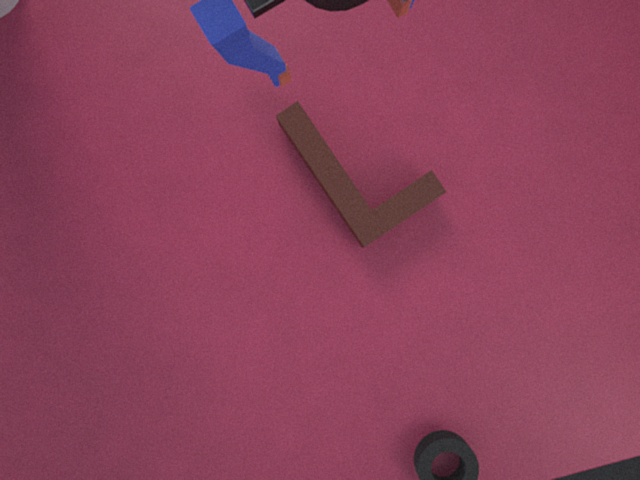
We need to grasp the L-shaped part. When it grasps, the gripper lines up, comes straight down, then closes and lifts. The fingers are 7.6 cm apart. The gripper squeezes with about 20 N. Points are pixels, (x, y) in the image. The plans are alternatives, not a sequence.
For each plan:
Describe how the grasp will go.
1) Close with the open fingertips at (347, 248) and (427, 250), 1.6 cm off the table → A finger catches its edge, and pushes it aside.
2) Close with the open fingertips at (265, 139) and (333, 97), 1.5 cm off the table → It's held firmly, and lifts cleanly.
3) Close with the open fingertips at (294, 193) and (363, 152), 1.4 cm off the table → It's held firmly, and lifts cleanly.
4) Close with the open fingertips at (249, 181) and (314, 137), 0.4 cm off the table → A finger hits the L-shaped part on the way in.
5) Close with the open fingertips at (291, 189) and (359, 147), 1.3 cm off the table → It's held firmly, and lifts cleanly.
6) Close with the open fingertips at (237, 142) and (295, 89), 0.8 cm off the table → The fingers miss it, and close on air.
